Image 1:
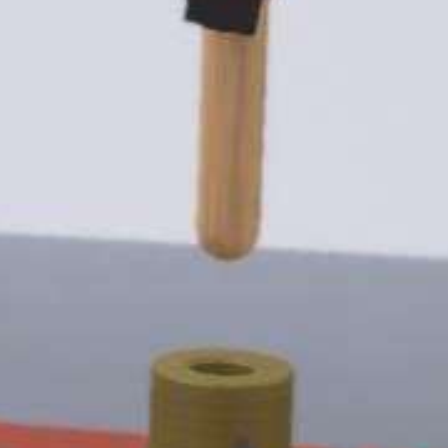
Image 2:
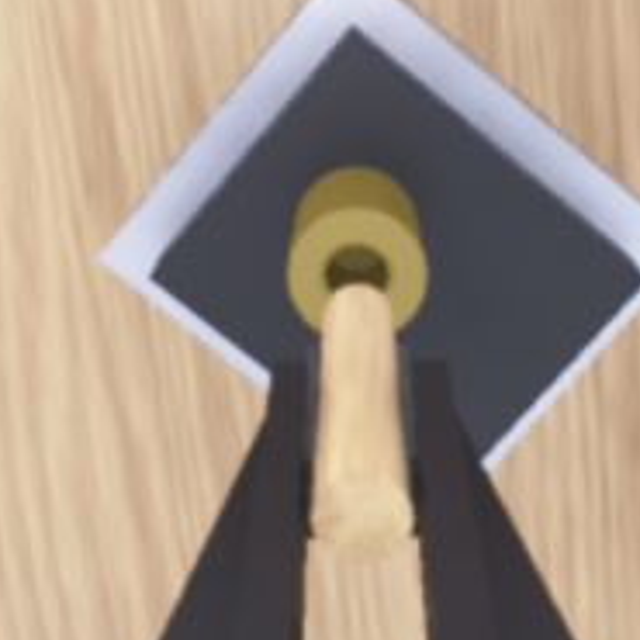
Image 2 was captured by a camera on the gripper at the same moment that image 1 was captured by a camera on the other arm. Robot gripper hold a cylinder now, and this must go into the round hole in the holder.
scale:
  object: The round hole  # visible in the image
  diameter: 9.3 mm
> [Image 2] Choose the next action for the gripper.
It's lined up and straight, so push it straight in.
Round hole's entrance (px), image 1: [222, 365]
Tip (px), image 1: [226, 259]
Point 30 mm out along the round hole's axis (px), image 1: [230, 155]
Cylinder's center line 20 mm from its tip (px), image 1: [231, 117]
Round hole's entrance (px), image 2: [357, 277]
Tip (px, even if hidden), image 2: [357, 309]
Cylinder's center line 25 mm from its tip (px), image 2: [359, 374]
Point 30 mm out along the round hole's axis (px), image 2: [358, 344]
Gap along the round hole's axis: 0.015 m
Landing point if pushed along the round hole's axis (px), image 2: [357, 277]
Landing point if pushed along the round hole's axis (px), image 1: [222, 365]
